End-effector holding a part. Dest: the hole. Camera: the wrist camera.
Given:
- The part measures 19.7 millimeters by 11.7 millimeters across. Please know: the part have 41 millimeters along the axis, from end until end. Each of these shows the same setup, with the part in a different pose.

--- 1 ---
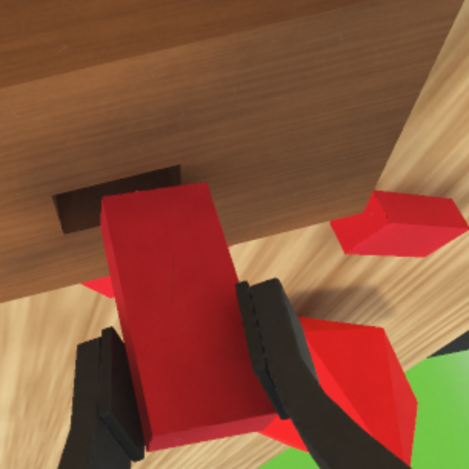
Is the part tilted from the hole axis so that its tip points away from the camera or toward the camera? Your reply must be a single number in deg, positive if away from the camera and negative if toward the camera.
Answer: 0

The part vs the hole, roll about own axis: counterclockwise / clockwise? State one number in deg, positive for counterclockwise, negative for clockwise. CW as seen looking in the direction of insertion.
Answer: -7

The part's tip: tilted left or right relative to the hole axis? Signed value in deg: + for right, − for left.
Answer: 2

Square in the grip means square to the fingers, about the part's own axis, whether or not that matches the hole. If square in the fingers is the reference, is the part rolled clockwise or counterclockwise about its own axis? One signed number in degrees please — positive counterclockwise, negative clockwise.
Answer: -27

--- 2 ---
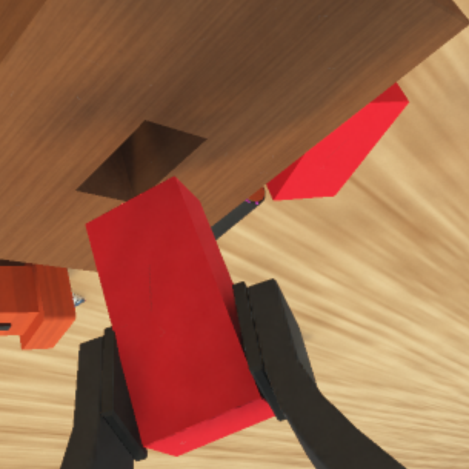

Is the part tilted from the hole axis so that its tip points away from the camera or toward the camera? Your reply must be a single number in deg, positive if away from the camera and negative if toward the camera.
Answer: 2

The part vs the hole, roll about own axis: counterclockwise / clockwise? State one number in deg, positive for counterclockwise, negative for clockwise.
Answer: -25

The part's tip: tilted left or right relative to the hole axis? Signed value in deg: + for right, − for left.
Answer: -2

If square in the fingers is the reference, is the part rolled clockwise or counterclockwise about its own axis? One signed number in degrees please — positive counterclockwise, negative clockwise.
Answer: 5

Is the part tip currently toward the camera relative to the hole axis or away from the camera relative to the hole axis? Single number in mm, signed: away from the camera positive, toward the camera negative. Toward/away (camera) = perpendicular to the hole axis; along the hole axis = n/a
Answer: -1.4

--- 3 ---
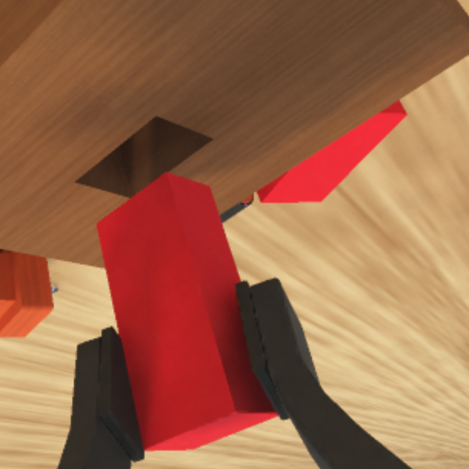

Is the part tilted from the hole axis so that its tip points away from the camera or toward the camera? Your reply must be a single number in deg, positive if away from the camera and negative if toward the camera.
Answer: 0

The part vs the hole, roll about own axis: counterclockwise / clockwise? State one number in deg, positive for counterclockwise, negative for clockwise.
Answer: 0

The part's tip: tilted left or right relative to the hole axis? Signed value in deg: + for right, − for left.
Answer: 0

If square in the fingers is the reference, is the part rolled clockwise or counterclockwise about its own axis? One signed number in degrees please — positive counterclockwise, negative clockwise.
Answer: 25

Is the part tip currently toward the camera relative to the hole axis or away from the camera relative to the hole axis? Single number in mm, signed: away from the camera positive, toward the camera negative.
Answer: -0.5

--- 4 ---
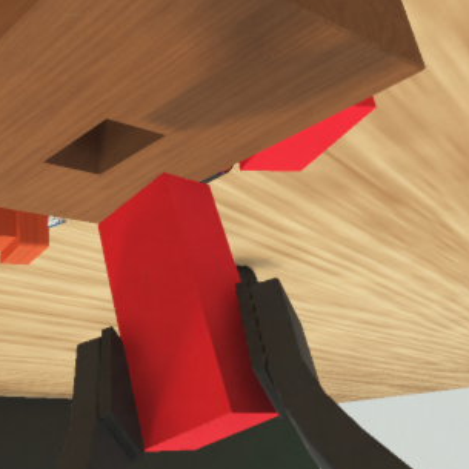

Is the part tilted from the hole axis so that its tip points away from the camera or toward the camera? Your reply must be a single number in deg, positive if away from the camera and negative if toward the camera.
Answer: 9

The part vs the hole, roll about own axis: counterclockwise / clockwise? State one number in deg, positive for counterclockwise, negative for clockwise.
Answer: -2

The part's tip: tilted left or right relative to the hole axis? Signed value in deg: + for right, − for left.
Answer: -7

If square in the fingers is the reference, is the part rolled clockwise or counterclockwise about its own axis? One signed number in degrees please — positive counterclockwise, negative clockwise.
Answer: 28

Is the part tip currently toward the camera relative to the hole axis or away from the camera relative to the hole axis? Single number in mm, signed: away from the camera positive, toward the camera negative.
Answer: -14.6

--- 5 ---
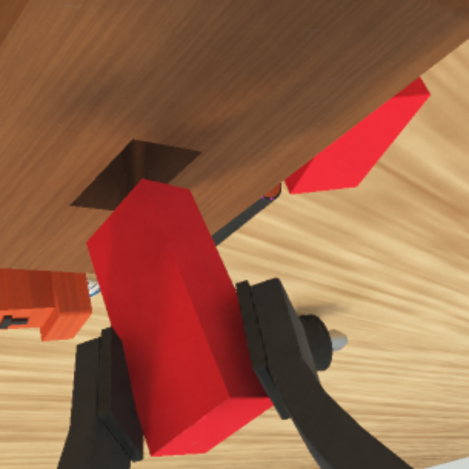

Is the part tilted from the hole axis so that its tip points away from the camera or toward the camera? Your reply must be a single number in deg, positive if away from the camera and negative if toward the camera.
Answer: 7

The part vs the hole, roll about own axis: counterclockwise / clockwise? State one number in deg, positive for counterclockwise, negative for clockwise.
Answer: -5

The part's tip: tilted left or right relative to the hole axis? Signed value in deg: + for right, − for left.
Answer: -6

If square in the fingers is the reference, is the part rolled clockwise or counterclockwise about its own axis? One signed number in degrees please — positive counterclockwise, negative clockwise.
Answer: 31

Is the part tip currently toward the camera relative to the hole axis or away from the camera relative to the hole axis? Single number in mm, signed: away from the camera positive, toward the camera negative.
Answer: 1.5

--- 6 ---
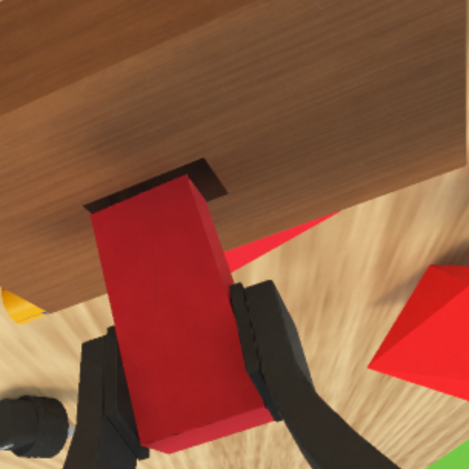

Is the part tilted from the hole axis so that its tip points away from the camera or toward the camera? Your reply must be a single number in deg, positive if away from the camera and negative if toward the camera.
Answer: 1

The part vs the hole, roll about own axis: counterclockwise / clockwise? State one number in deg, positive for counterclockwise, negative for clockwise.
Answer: 0

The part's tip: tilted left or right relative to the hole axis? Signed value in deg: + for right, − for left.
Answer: -1

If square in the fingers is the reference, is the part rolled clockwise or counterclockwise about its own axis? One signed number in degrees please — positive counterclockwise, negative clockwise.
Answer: 0

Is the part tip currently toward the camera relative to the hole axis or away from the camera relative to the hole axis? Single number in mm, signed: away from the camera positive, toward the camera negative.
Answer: 0.6

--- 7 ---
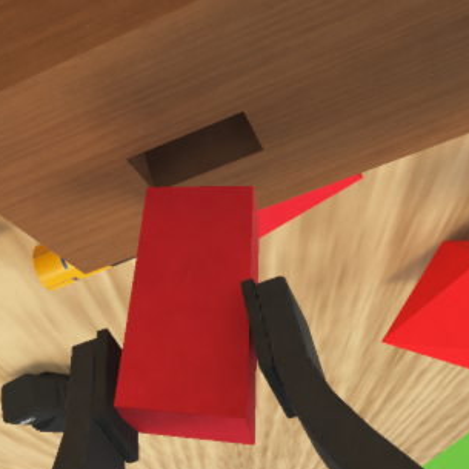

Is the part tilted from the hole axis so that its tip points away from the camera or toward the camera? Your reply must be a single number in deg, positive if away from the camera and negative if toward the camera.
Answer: 9

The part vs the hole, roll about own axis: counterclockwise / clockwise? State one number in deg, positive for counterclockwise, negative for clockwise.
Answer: -10

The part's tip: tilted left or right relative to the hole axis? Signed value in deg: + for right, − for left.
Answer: 18

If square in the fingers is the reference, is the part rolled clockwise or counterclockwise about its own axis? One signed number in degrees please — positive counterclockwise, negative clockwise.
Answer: -12

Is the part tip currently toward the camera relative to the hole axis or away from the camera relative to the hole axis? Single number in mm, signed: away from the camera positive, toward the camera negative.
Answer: 0.3

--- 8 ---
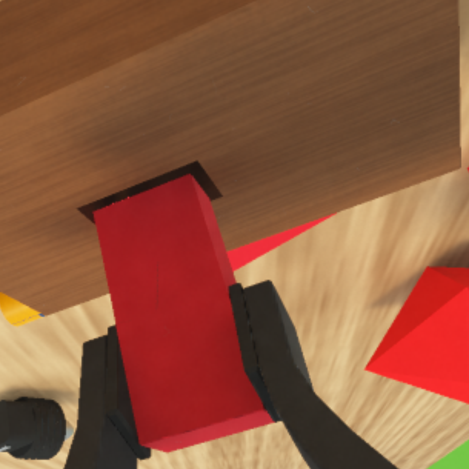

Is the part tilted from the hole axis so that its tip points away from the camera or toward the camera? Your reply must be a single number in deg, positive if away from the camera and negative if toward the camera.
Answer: 0

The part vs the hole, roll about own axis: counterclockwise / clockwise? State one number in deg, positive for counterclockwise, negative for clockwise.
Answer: 0

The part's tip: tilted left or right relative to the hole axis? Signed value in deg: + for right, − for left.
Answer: 0

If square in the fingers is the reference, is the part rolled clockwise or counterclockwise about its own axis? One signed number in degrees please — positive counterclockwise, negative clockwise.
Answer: 0

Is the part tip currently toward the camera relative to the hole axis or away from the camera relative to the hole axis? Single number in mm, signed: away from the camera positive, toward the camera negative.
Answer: 0.0
